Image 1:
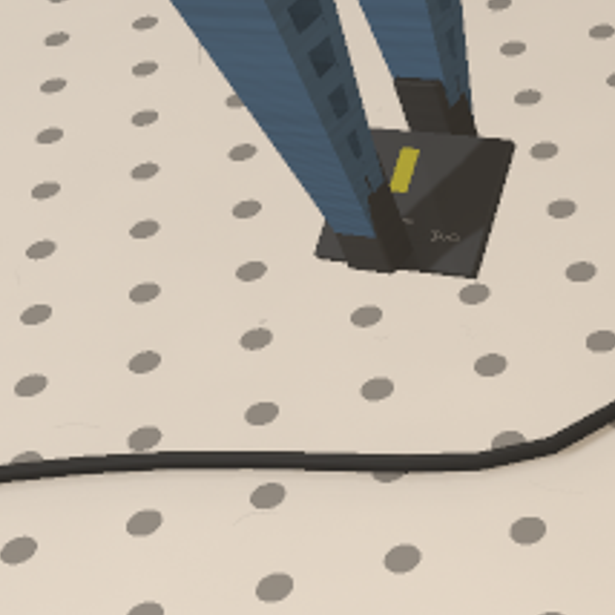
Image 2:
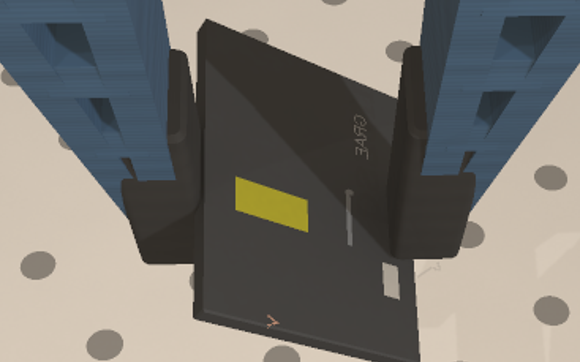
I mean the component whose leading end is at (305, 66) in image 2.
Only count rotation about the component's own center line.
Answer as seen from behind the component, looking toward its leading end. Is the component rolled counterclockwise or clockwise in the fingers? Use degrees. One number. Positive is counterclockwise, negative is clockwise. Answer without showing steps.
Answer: -32
